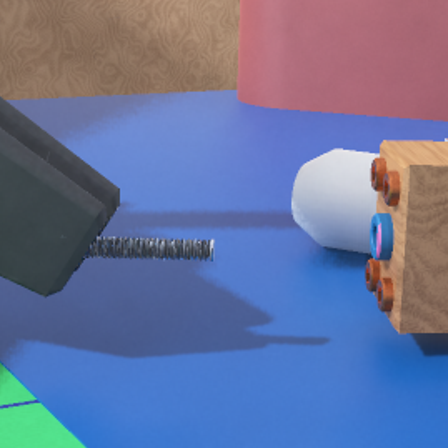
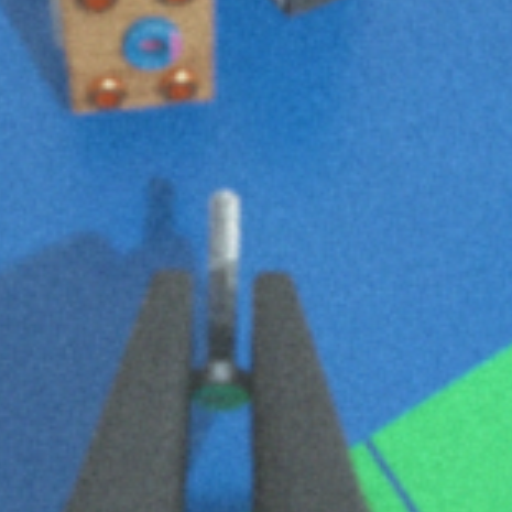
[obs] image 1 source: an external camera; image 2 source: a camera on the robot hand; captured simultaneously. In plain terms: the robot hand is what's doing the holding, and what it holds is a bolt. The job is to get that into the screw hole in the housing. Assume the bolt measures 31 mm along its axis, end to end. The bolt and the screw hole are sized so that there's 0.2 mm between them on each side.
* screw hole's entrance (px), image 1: (374, 236)
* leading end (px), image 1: (213, 250)
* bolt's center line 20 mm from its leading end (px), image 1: (97, 247)
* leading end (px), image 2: (224, 200)
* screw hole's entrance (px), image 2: (153, 50)
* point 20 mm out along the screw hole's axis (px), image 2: (170, 150)
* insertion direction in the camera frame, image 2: [-0.17, -0.79, 0.59]
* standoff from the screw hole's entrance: 0.0296 m
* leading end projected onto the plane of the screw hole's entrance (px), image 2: (193, 50)
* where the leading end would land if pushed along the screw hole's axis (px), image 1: (380, 249)
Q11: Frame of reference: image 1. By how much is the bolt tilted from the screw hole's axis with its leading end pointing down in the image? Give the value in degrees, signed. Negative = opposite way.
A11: 2
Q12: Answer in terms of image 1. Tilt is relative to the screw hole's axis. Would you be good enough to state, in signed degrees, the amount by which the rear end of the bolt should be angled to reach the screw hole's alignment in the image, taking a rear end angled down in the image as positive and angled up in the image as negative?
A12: +2°
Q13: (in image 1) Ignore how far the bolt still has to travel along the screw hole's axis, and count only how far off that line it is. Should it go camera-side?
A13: No.
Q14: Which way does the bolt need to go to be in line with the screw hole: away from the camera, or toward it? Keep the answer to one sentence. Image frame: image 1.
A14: It needs to go away from the camera.
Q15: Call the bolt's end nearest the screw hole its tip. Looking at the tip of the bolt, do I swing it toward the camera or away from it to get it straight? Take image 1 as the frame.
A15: Away
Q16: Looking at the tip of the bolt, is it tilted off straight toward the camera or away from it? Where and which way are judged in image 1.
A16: Toward
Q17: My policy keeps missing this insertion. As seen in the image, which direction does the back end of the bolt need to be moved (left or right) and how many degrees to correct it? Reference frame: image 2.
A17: Right, 10 degrees
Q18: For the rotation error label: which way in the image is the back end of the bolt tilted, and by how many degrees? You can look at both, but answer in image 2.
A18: Left, 10°
